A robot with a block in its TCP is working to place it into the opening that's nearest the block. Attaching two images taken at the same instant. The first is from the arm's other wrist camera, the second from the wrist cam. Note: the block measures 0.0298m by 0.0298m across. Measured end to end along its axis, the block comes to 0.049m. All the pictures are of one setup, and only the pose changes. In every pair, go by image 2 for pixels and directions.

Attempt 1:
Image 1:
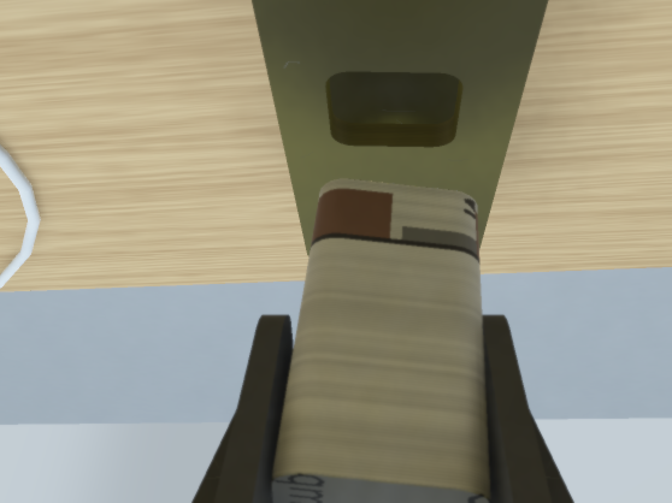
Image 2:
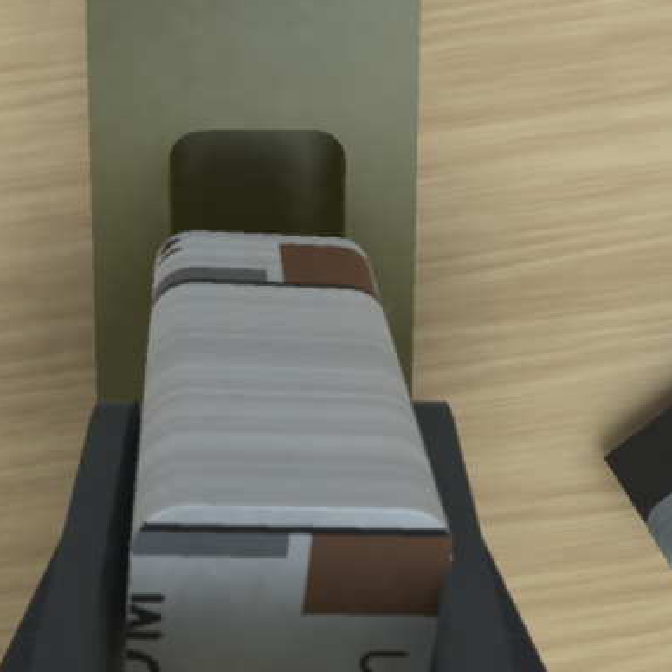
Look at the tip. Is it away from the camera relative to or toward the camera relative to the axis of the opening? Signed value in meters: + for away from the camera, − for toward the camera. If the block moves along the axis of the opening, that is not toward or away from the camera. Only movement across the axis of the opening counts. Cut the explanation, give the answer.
0.006
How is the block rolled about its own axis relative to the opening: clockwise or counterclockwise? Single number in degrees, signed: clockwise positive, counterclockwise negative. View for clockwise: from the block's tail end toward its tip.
5
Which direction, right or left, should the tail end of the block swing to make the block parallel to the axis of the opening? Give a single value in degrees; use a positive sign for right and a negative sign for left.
-3
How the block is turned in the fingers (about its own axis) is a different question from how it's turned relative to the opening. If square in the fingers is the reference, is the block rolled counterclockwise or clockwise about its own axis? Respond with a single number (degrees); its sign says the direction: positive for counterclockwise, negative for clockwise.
-5
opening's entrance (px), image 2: [257, 216]
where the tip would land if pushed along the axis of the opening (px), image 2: [256, 246]
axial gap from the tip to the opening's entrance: 0.032 m

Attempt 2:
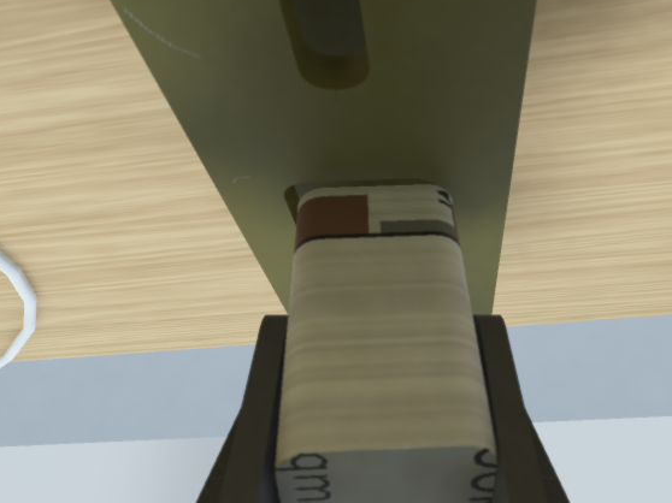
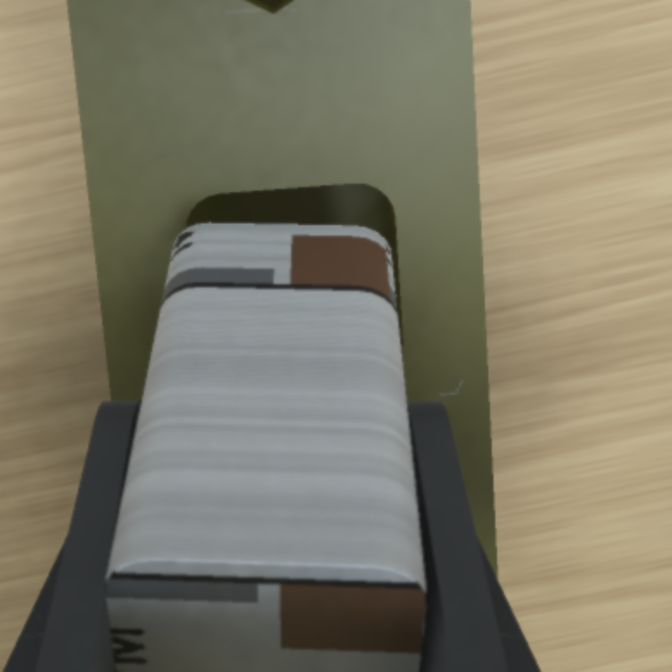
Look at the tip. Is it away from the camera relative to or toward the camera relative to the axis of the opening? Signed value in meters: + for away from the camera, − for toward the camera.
0.001
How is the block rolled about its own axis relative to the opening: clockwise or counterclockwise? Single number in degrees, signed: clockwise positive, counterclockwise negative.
4
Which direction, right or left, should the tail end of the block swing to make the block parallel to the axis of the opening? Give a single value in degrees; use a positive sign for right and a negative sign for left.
3
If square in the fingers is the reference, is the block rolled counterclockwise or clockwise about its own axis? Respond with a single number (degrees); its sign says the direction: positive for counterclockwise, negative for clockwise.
0
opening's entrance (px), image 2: [295, 288]
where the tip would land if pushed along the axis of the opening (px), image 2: [281, 292]
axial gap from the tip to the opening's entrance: 0.006 m

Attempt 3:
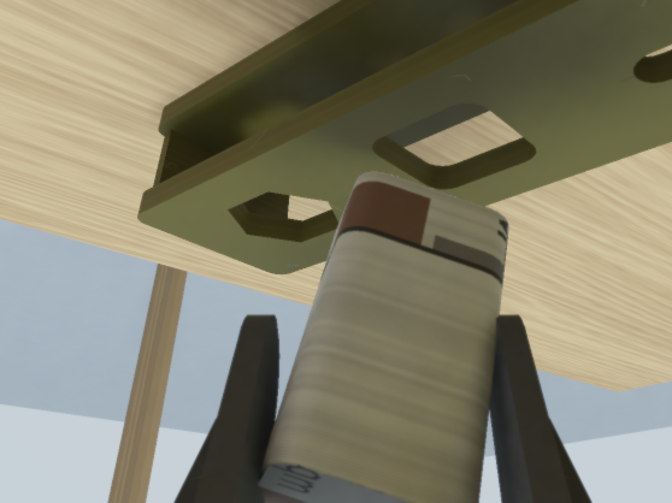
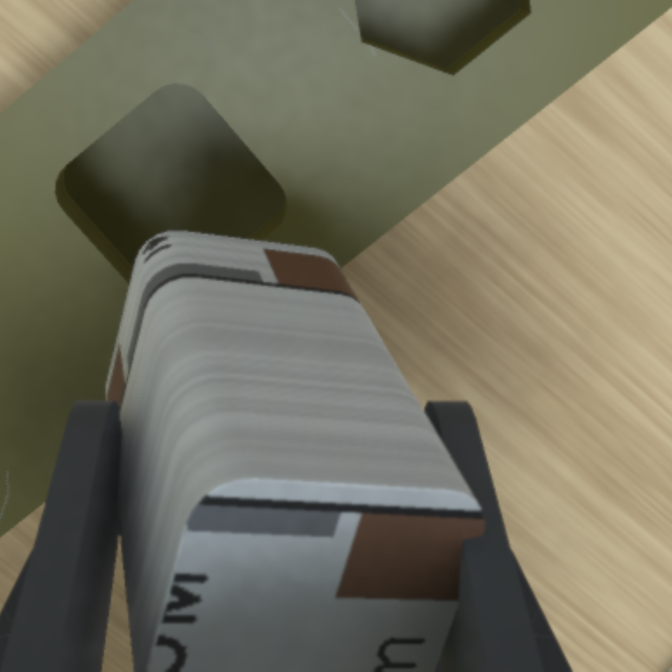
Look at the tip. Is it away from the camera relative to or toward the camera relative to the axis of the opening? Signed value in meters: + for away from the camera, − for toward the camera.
0.010
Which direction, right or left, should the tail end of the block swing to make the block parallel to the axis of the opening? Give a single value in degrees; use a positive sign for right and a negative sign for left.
-14
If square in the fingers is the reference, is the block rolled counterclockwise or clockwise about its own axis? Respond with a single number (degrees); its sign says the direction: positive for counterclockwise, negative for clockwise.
-14
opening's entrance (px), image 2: [171, 197]
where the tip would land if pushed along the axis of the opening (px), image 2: [231, 266]
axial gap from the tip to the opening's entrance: 0.026 m

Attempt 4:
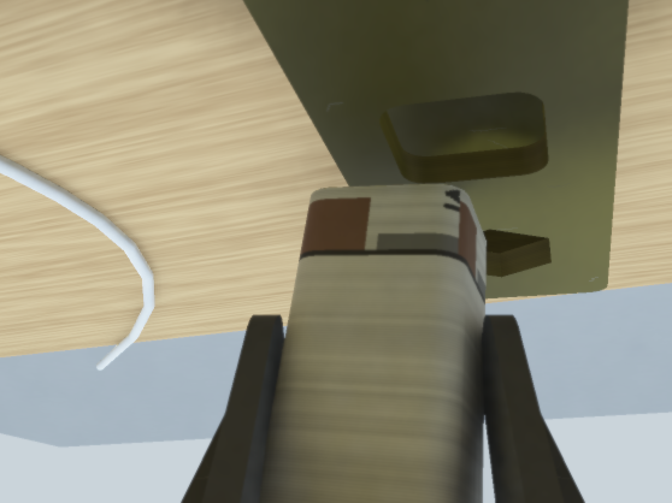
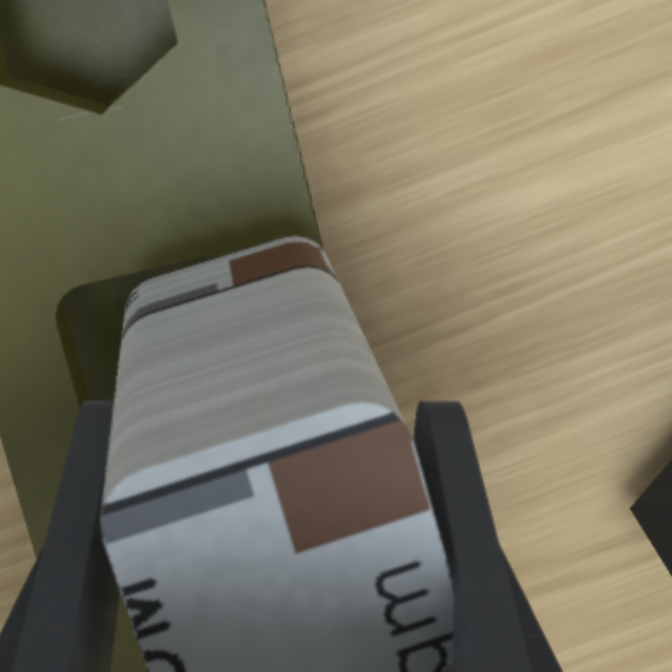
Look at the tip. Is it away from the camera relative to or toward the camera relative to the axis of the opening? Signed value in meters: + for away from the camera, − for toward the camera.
-0.009
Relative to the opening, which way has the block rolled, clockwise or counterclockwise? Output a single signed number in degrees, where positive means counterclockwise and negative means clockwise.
3
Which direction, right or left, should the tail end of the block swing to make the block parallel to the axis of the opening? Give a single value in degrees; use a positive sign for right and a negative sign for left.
-5
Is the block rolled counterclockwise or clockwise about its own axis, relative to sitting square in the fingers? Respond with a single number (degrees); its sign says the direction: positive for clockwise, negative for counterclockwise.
-16
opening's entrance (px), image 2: [166, 361]
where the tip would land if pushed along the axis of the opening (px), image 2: [247, 315]
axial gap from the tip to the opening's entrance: 0.013 m
